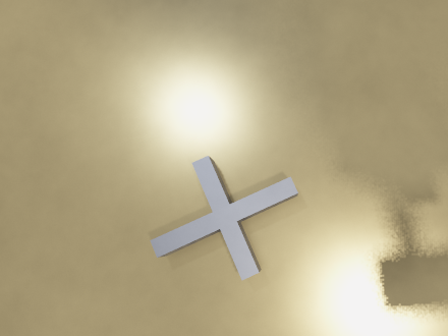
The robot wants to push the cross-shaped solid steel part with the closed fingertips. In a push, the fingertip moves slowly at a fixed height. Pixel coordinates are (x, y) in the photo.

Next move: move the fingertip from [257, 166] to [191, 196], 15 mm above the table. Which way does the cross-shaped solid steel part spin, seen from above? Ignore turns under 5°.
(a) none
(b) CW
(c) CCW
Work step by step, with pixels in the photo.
In the photo, it goes mostly left.
The center of mass is at [227, 217].
The push's line passes above the center of mass.
Pushing left, above the center of mass, turns it counterclockwise.
Answer: c
